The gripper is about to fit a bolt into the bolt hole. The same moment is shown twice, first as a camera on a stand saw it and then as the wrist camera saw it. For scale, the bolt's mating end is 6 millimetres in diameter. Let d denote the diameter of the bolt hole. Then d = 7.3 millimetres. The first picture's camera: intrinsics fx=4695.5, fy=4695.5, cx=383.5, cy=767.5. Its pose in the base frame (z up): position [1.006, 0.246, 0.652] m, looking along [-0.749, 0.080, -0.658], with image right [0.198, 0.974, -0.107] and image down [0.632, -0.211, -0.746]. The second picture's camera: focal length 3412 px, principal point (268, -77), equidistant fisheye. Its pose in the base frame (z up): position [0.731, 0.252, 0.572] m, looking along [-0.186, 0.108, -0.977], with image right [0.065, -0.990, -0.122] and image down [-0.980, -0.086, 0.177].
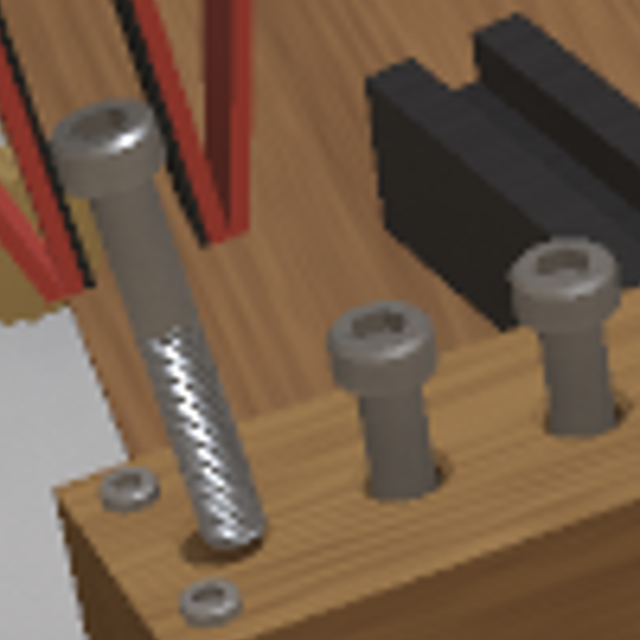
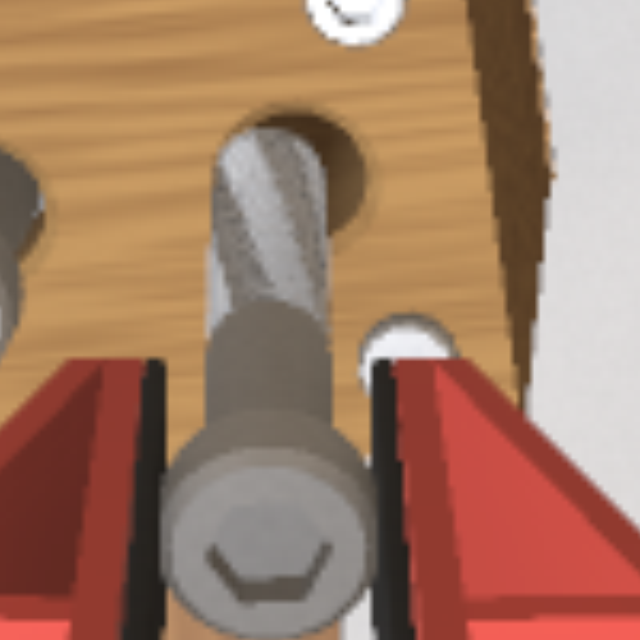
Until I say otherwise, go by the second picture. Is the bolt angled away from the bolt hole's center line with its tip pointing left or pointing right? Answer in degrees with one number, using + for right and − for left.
-7
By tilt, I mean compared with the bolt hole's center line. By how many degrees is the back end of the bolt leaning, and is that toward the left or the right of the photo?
7°, toward the right.
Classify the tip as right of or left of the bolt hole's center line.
Left
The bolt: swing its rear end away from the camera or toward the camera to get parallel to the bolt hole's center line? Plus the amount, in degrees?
1° toward
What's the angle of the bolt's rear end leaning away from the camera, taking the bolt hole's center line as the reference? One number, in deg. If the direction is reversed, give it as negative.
+1
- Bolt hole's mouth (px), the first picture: (219, 536)
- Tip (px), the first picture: (235, 530)
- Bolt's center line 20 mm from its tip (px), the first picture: (170, 337)
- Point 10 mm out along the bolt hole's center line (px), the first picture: (201, 441)
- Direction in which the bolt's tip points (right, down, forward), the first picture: [0.26, 0.79, 0.56]
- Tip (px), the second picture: (268, 178)
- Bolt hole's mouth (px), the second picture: (296, 182)
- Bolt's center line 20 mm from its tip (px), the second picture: (268, 339)
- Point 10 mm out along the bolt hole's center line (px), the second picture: (276, 248)
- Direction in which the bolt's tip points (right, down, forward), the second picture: [0.00, -0.31, 0.95]
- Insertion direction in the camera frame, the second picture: [0.11, -0.26, 0.96]
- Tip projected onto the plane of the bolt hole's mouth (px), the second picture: (269, 175)
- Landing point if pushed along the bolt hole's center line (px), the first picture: (236, 534)
